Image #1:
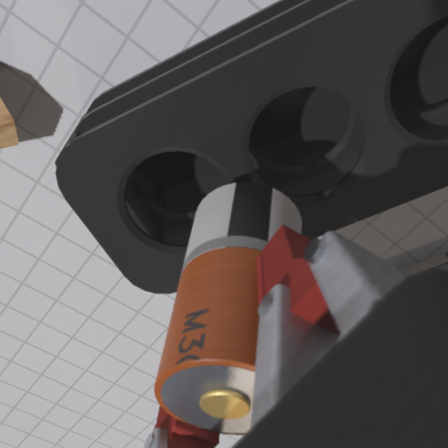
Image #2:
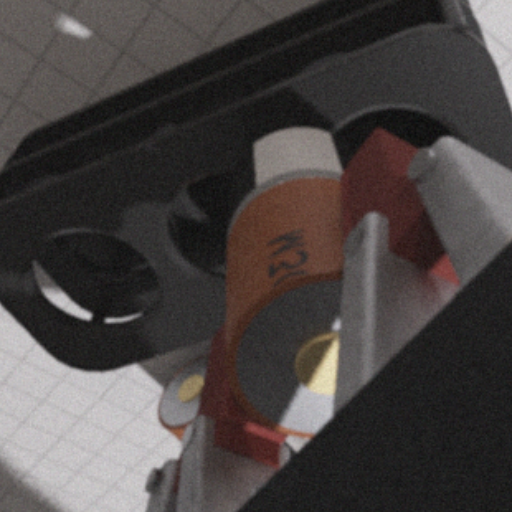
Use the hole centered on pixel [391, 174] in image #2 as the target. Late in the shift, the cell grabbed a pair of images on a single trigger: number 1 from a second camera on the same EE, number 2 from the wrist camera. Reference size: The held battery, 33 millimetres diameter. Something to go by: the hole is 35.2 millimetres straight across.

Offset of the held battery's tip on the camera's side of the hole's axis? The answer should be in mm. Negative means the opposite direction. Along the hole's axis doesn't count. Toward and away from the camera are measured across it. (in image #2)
3
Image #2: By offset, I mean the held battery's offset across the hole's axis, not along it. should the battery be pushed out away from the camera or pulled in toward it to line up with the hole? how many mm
pushed out away from the camera, 3 mm
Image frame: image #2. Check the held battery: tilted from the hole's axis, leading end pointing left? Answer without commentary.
Yes
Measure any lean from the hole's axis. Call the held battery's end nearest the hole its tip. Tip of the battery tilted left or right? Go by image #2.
Left
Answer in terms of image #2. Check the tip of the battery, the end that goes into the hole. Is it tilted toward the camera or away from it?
Away from it
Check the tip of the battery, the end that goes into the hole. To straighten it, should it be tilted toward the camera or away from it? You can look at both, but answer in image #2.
Toward the camera
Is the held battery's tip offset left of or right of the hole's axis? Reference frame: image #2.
Left
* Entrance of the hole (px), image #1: (178, 204)
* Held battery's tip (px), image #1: (248, 225)
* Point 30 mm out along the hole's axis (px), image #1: (171, 258)
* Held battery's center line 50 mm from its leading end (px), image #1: (230, 361)
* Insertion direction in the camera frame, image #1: [-0.02, -0.60, 0.80]
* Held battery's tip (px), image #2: (299, 194)
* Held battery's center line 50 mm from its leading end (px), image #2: (323, 320)
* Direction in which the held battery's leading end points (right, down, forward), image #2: [-0.10, -0.43, 0.90]
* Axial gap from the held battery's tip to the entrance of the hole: 11 mm
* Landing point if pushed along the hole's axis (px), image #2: (301, 168)
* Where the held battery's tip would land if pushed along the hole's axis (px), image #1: (247, 207)
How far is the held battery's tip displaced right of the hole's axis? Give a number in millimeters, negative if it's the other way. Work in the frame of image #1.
22
